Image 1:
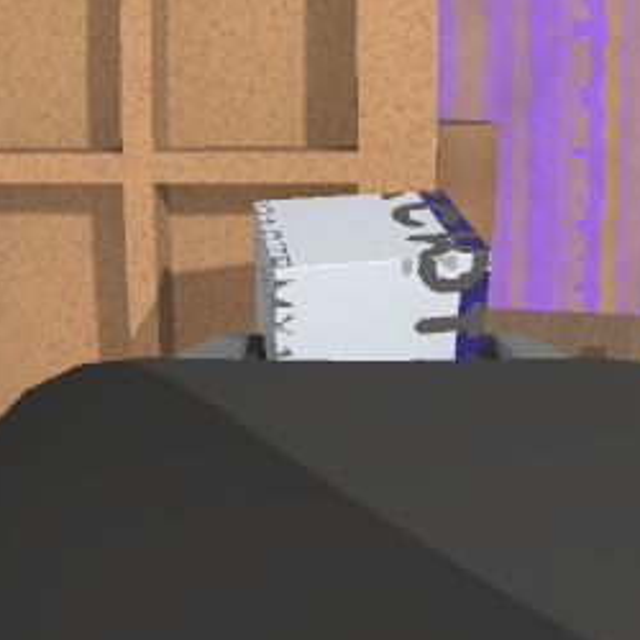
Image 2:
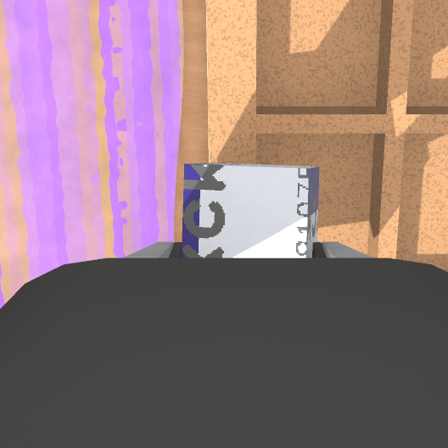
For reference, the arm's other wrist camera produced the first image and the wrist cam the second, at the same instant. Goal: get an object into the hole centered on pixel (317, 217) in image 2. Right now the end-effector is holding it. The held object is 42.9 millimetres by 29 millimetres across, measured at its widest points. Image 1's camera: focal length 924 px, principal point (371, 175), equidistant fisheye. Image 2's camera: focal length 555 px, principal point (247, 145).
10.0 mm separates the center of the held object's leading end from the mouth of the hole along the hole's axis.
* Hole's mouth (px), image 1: (256, 324)
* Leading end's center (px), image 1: (347, 318)
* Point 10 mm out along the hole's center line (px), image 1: (249, 340)
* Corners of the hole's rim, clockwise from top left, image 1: (152, 183), (357, 183), (358, 454), (166, 450)
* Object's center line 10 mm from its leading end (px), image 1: (360, 351)
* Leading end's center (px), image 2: (262, 245)
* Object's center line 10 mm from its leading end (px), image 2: (254, 251)
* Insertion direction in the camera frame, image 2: [0.00, -0.24, 0.97]
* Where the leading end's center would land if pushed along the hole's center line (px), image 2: (261, 230)
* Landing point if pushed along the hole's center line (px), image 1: (348, 303)

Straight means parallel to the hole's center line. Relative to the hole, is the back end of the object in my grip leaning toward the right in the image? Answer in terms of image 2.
No

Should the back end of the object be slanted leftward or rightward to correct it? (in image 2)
It should be slanted rightward.

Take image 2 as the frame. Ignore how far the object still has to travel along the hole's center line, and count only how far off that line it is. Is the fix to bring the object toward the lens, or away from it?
Toward the lens, 0.6 mm.

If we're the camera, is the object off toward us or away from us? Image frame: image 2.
away from us

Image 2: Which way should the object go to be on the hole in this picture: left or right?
right

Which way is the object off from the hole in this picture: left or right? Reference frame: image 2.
left

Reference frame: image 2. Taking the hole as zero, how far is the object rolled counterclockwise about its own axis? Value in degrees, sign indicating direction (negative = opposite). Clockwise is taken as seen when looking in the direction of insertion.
0

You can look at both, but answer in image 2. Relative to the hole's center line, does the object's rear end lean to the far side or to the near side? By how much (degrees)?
17° to the near side

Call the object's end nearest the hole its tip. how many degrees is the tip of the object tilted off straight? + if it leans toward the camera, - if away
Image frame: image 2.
-17°
